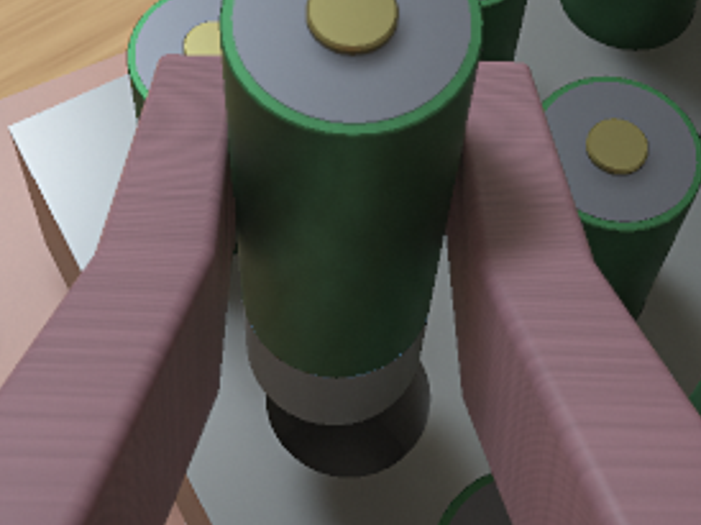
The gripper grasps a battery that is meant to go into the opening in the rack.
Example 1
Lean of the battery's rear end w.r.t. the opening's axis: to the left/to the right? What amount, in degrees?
0°
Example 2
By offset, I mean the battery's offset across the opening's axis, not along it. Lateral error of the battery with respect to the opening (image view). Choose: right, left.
Left
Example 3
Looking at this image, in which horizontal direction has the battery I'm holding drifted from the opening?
To the left.
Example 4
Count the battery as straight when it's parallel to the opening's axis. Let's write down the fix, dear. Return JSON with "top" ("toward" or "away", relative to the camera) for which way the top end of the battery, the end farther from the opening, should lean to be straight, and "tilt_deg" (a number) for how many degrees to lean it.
{"top": "away", "tilt_deg": 2}
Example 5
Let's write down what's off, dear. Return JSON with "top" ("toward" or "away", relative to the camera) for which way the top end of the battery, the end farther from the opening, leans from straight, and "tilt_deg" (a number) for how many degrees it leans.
{"top": "toward", "tilt_deg": 2}
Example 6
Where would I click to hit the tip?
[334, 339]
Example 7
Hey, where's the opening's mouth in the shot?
[348, 395]
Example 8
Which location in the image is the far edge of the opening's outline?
[353, 318]
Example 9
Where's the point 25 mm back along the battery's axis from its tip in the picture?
[338, 253]
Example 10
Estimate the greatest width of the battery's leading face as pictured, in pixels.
175
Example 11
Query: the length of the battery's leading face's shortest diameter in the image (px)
166
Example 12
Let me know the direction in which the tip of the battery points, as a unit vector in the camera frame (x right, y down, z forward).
[-0.03, 0.53, 0.85]
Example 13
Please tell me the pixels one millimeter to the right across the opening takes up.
7.7
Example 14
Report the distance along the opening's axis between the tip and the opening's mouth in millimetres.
17.9 mm
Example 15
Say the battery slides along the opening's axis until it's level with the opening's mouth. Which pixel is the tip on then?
[331, 393]
